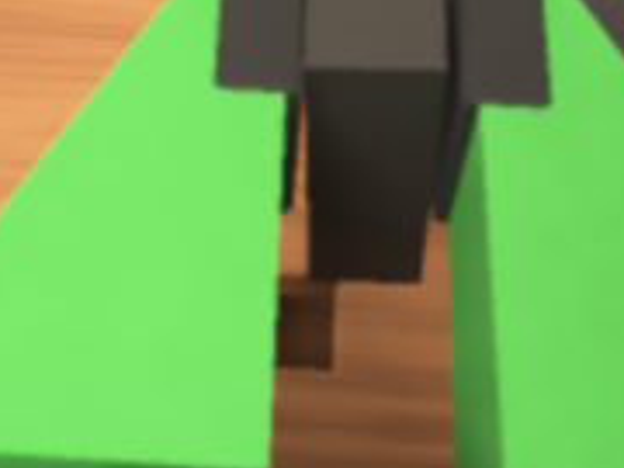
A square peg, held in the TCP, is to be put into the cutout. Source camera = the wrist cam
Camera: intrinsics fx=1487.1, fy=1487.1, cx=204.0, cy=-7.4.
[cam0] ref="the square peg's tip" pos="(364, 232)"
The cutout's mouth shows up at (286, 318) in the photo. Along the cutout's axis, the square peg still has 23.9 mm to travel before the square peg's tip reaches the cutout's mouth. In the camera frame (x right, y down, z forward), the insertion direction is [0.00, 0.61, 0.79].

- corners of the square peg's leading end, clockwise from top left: (310, 182), (419, 185), (421, 285), (307, 281)
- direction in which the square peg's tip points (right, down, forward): [0.06, 0.61, 0.79]
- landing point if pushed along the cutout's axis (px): (345, 340)
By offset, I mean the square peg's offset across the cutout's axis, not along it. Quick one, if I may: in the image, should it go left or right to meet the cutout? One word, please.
left
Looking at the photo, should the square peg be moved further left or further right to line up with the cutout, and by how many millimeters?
Further left, 6.5 mm
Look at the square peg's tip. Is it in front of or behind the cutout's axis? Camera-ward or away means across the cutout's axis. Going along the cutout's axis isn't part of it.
in front
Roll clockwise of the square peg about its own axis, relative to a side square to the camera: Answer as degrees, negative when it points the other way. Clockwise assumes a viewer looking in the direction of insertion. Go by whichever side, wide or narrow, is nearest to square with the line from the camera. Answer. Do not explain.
-2
